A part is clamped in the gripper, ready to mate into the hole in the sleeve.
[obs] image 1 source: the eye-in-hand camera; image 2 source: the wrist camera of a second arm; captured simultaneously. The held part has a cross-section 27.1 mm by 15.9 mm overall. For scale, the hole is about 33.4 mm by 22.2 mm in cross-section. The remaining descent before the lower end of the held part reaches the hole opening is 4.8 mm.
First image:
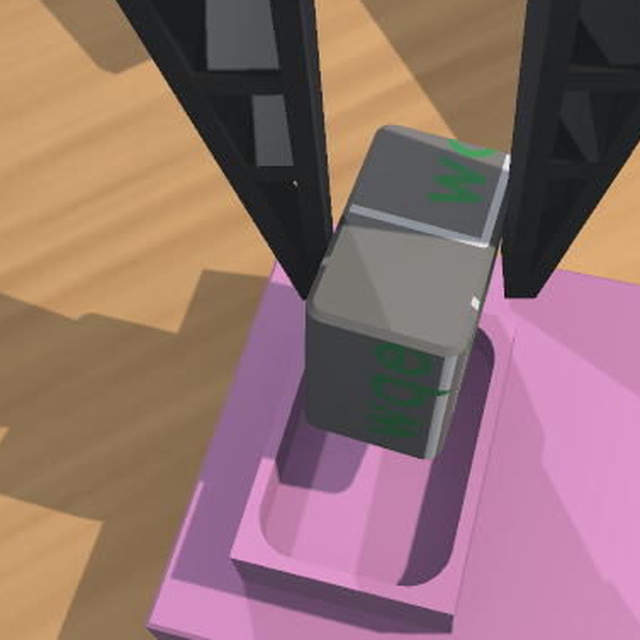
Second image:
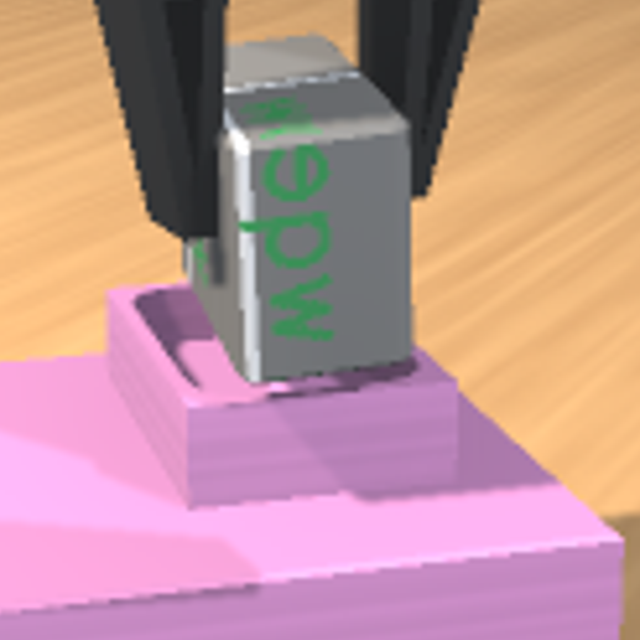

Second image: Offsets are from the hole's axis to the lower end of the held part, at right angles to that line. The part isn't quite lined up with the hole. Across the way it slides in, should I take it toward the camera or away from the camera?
away
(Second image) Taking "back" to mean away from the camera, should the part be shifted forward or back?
back
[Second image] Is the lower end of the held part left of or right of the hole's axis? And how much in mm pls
right, 2 mm
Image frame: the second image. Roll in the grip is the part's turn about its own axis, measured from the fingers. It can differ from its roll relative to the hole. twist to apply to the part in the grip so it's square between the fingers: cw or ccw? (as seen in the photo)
ccw
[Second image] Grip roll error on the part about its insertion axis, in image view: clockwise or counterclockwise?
clockwise
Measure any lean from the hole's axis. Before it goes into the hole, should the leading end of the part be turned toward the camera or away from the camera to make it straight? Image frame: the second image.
toward
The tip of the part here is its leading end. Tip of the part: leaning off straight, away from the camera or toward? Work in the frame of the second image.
Away
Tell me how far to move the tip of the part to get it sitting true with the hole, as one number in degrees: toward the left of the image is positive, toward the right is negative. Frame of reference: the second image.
2°
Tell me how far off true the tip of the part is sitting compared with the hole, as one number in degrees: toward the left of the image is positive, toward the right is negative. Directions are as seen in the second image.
-2°
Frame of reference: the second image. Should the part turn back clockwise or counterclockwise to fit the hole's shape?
counterclockwise
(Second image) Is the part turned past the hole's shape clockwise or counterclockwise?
clockwise
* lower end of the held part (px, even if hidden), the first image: x=401, y=346
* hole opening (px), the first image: x=381, y=431
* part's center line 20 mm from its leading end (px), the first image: x=416, y=245
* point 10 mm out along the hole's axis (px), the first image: x=377, y=398
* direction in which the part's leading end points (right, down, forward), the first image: [-0.06, 0.61, 0.79]
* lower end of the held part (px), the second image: x=291, y=313
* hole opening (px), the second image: x=267, y=331
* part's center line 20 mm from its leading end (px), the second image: x=283, y=114
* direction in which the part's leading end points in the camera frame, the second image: [0.07, 0.93, 0.36]
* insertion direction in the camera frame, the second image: [0.03, 0.97, 0.23]
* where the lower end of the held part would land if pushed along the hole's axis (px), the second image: x=291, y=361
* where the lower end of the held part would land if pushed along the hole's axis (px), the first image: x=402, y=364
